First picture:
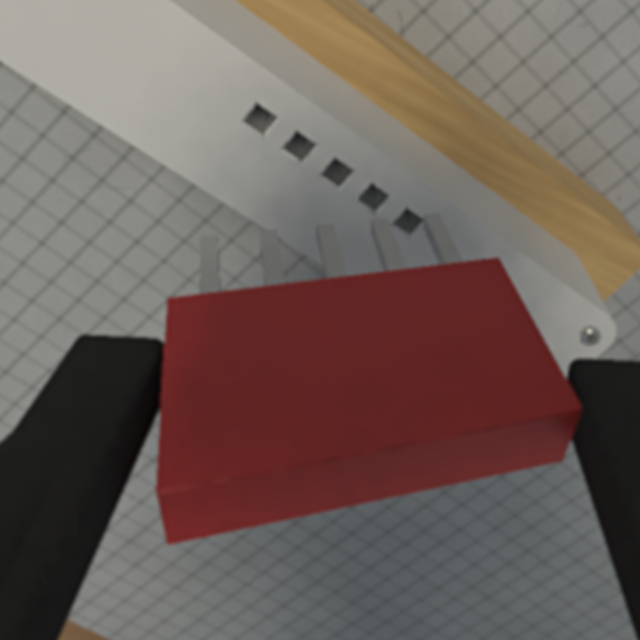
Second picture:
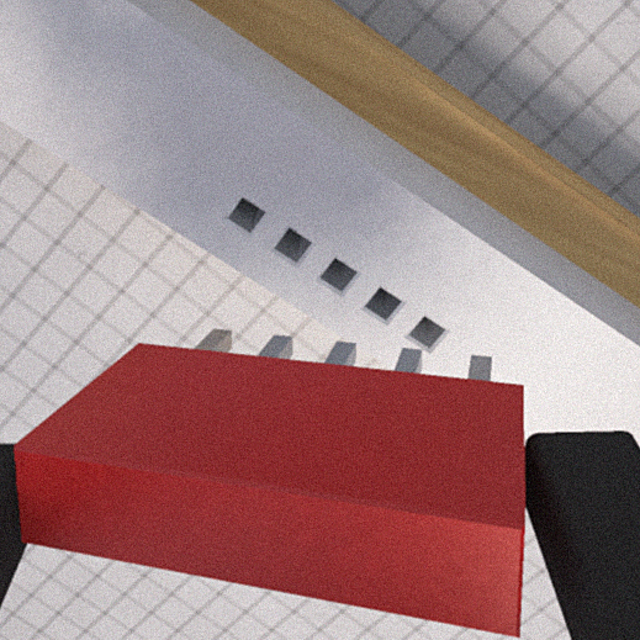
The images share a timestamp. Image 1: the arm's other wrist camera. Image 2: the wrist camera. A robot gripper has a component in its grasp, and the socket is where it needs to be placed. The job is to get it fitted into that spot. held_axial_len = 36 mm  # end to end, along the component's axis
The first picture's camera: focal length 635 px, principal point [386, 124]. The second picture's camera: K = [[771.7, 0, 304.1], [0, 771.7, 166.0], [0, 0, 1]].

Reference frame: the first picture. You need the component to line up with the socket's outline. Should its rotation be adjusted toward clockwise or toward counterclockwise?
It should be adjusted toward clockwise.
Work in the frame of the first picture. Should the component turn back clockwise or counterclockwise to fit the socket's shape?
clockwise
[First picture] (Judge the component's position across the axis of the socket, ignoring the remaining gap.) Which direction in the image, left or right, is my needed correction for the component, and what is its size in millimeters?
Right, 1 mm
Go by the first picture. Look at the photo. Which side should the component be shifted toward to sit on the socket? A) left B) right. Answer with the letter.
B
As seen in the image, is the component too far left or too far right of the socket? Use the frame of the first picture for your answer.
Too far left
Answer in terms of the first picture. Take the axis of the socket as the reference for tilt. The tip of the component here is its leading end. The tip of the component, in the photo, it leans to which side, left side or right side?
left
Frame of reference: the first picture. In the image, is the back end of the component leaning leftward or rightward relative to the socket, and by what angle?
Rightward, 12°
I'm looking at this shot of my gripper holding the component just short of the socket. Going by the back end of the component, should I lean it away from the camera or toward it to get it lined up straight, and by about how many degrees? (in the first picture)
Toward the camera, 9°
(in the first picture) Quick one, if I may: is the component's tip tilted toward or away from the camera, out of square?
Toward
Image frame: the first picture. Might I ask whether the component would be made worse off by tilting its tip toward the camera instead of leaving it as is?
Yes
